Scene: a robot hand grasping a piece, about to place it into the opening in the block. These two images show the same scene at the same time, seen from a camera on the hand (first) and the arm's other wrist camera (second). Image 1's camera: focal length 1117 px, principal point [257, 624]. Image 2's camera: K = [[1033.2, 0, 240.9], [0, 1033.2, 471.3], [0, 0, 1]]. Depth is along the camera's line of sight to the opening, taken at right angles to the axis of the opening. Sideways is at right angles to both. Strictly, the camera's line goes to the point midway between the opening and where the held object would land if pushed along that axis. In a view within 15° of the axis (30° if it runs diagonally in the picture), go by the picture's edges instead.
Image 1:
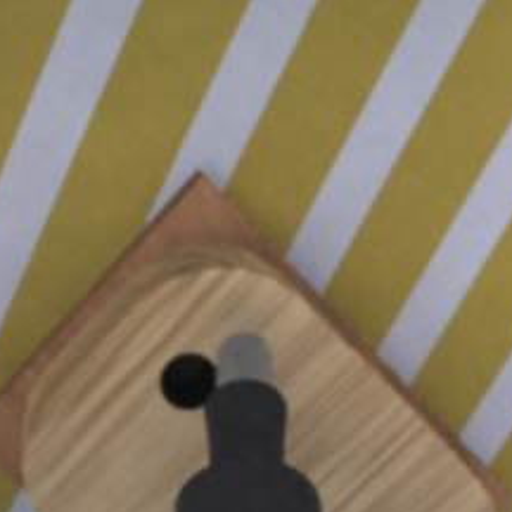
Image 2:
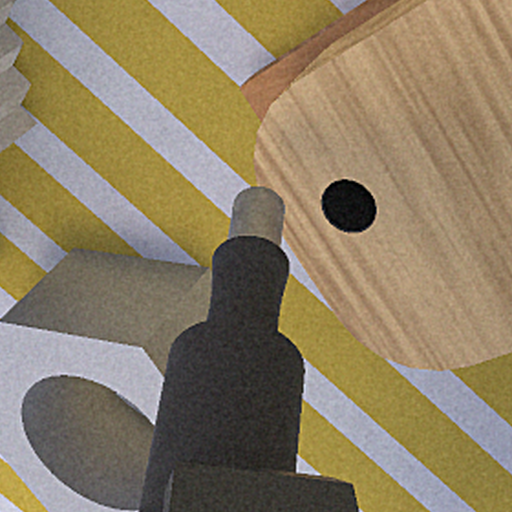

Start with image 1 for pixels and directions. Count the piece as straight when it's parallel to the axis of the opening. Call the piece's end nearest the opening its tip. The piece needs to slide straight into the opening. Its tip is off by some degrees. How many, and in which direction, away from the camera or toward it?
14 degrees, toward the camera.
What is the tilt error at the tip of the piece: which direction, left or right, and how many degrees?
Right, 15°
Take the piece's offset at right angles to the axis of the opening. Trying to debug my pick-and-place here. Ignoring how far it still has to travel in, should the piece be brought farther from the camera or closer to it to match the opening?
Farther
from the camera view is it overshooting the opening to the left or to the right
to the right
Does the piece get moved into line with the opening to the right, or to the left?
left
